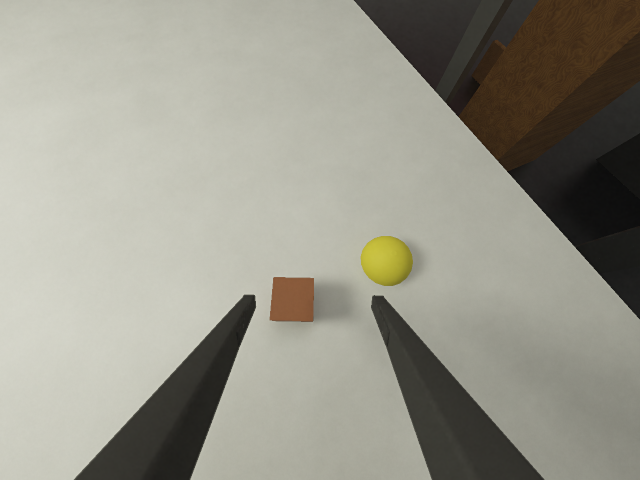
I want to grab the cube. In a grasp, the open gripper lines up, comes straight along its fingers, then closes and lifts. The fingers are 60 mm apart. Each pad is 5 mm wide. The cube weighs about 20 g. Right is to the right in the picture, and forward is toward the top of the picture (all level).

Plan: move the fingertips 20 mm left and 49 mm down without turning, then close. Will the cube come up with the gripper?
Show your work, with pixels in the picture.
Open fingertips: (244, 307) and (328, 307)
Their height above the table: 13 mm
Way in: clear.
The fingers overlap it by 18 mm from their tips.
Width at the pads: 28 mm
Once gripped, the pads press on it head-on.
Weight: about 20 g
Center of mass: (294, 300)
The pads can hold that.
Answer: Yes

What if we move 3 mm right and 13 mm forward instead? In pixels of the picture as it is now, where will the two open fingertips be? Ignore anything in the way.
(263, 275) and (374, 276)

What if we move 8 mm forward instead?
(257, 286) and (370, 286)

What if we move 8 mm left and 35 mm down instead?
(256, 306) and (346, 307)

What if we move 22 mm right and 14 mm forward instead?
(299, 275) and (408, 276)
